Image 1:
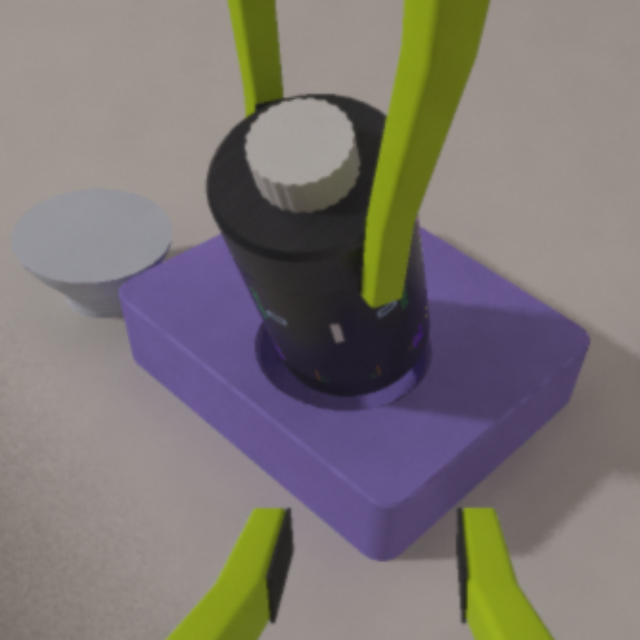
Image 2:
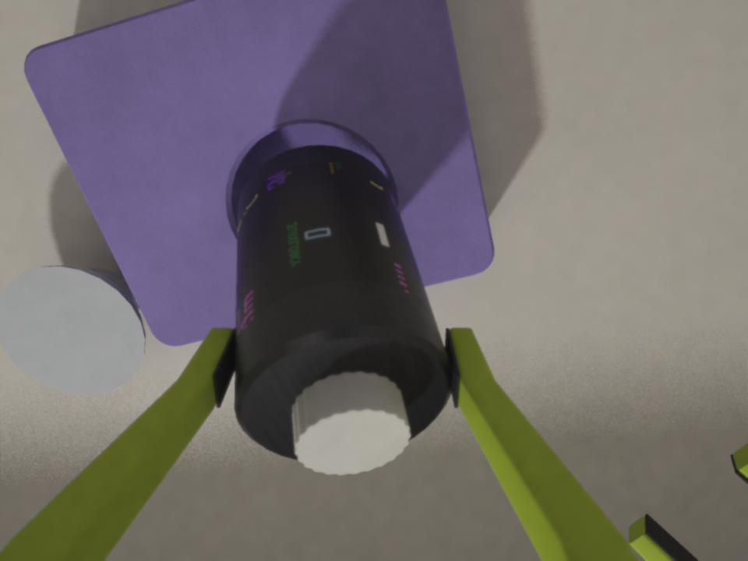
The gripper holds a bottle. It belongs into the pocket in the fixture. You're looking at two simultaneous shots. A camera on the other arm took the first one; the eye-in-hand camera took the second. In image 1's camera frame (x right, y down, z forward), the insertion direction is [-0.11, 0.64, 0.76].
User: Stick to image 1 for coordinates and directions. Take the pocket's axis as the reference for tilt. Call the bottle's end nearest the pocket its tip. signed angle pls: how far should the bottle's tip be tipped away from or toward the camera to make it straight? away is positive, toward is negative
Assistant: -18°
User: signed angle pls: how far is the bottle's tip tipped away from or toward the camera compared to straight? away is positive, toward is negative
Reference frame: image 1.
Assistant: +18°
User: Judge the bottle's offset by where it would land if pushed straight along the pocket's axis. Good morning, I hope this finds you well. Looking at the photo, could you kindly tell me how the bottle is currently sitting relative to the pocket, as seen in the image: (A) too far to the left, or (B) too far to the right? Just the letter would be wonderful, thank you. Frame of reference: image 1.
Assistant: B
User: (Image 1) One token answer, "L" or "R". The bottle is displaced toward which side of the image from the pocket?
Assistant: R
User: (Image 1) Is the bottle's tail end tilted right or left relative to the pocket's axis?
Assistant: left
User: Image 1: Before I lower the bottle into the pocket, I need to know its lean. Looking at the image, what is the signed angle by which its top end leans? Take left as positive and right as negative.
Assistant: 10°
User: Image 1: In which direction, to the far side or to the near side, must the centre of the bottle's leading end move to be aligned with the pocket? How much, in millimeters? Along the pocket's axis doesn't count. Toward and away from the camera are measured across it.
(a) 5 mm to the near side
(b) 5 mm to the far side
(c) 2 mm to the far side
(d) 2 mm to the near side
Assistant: c
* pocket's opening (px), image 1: [344, 345]
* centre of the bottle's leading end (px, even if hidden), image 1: [353, 328]
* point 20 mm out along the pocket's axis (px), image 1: [346, 308]
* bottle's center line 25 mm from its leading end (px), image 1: [343, 295]
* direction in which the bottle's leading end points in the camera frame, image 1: [0.07, 0.37, 0.92]
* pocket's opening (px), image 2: [312, 207]
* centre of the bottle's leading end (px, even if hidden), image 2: [317, 211]
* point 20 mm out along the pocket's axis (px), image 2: [307, 222]
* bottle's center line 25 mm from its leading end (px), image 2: [323, 251]
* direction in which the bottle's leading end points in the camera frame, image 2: [-0.16, -0.67, 0.73]
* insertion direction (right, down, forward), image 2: [0.00, -0.41, 0.91]
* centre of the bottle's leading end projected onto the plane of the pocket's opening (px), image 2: [319, 203]
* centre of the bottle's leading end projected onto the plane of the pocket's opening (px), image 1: [351, 348]
